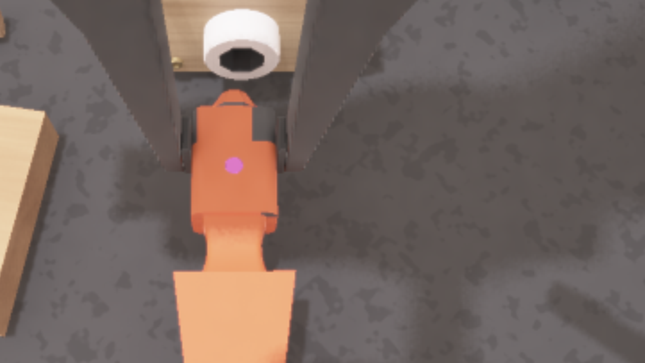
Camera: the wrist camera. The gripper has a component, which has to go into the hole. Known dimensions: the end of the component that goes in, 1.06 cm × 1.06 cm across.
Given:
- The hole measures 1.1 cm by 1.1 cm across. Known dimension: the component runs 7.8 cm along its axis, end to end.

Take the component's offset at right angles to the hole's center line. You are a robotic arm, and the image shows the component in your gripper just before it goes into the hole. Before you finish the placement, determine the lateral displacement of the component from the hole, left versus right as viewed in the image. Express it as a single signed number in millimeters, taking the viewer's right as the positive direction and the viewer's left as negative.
-2 mm

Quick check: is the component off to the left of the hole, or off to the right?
It's off to the left.
